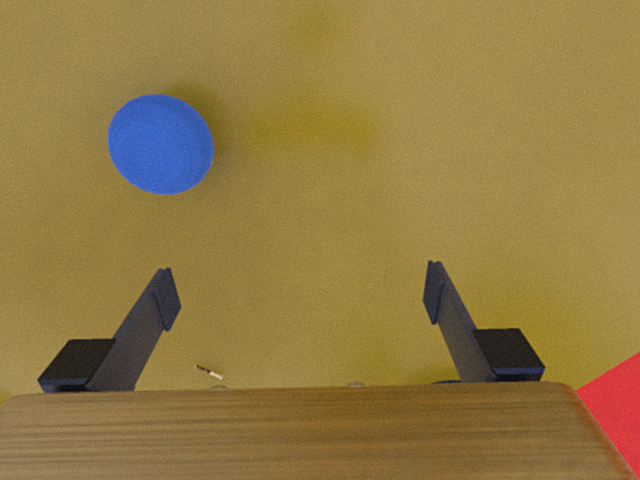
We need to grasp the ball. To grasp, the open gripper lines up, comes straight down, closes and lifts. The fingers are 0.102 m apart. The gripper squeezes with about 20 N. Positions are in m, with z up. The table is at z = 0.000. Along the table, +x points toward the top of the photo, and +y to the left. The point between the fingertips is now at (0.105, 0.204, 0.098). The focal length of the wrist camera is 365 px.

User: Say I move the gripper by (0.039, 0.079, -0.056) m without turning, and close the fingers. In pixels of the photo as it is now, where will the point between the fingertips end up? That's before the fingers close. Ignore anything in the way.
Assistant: (141, 150)

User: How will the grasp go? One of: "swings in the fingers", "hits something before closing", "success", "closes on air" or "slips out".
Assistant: slips out

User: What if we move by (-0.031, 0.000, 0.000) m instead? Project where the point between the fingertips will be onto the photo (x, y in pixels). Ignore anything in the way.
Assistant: (302, 339)

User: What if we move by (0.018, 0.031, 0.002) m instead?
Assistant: (217, 250)

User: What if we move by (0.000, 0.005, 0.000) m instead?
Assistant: (288, 284)

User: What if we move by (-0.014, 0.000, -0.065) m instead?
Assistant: (305, 237)
